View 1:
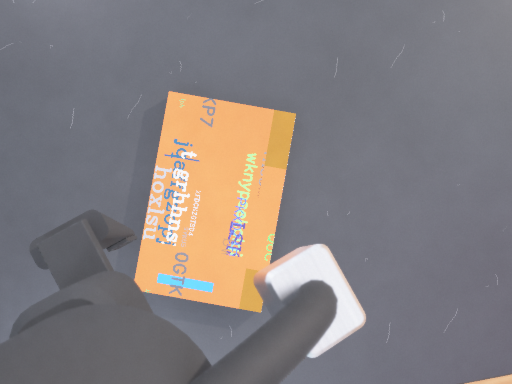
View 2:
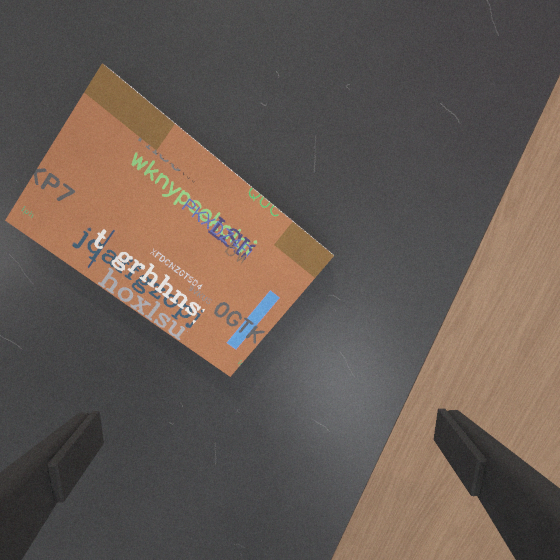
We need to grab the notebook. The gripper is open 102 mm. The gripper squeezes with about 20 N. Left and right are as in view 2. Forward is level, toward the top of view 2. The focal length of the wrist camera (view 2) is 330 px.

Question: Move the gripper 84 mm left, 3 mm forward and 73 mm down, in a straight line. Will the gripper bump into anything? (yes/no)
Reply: no

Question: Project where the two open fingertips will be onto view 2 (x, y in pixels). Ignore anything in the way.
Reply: [5, 326] and [206, 326]

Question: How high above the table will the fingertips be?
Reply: 32 mm

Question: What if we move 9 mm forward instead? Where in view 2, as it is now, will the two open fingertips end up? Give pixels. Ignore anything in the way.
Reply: [98, 399] and [438, 396]

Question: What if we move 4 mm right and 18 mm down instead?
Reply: [139, 392] and [422, 390]

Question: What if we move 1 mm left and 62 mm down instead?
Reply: [163, 340] and [372, 340]
